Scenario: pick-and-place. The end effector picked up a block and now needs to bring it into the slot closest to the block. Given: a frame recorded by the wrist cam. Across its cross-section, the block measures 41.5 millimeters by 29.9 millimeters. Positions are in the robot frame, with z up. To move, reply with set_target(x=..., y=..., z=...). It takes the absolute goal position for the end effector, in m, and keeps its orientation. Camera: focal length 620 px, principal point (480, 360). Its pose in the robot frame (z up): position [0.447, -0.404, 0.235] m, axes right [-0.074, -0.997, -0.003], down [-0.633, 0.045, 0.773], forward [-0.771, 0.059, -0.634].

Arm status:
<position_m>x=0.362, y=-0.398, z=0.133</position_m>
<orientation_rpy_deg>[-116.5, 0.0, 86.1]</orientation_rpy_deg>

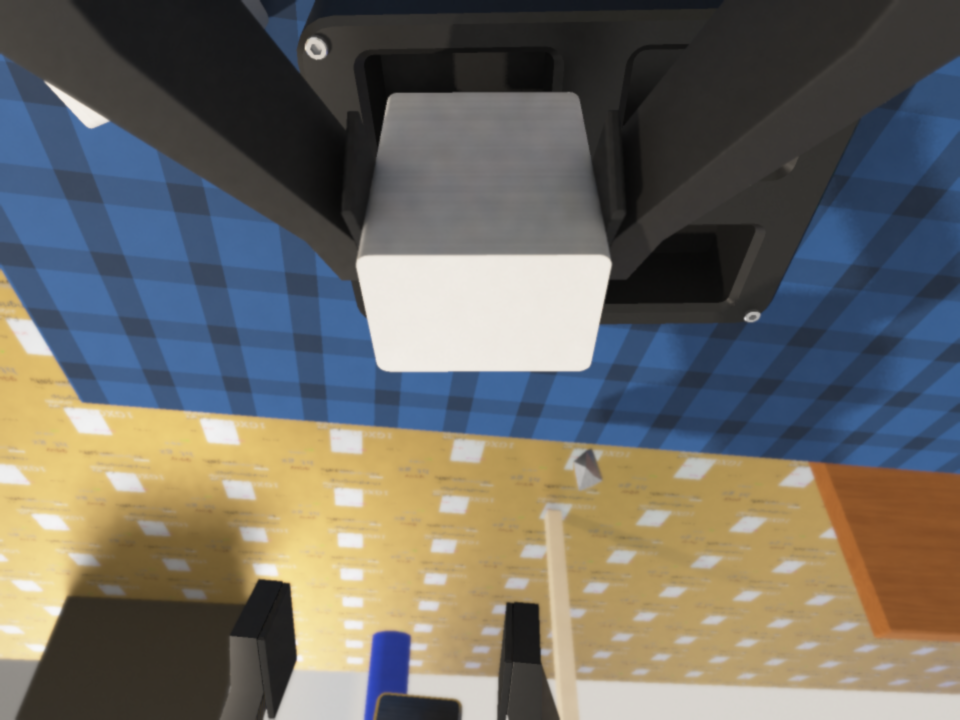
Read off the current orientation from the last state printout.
[-116.5, 0.0, 86.1]
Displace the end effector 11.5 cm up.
set_target(x=0.362, y=-0.398, z=0.248)
